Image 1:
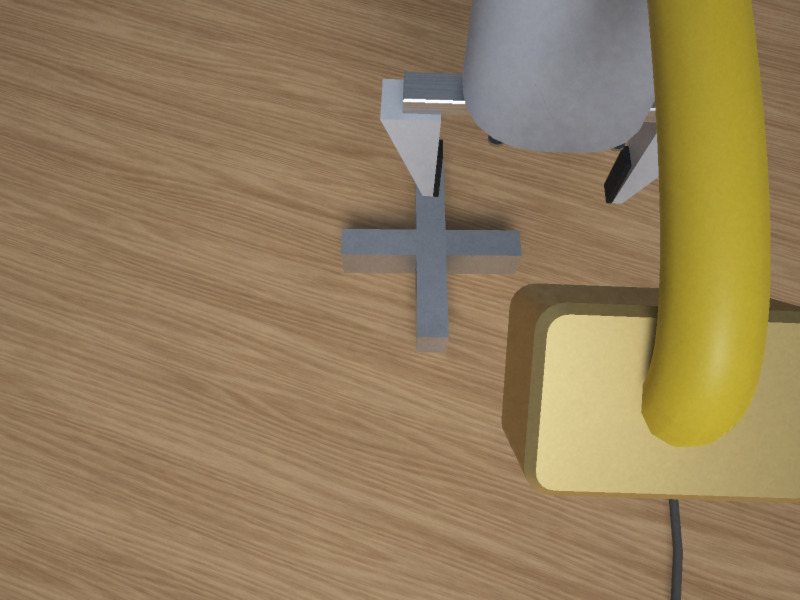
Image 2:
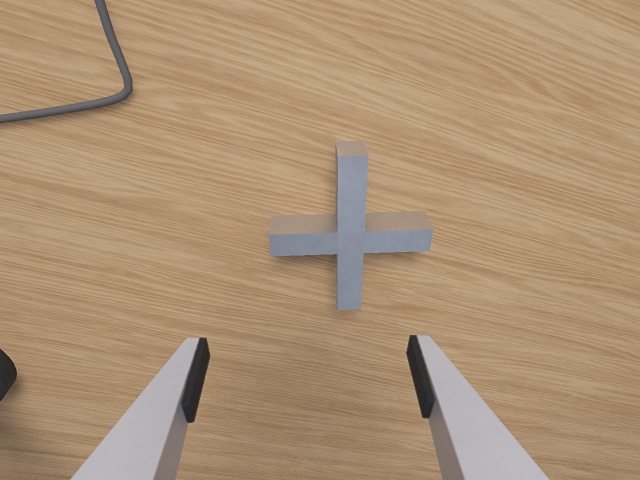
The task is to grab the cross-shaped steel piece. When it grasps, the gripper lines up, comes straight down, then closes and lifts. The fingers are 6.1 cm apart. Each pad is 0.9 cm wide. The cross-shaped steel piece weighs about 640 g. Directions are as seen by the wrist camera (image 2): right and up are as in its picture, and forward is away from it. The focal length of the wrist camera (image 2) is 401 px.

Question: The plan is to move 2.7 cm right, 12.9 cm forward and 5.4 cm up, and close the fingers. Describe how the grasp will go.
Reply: It's held firmly, and lifts cleanly.
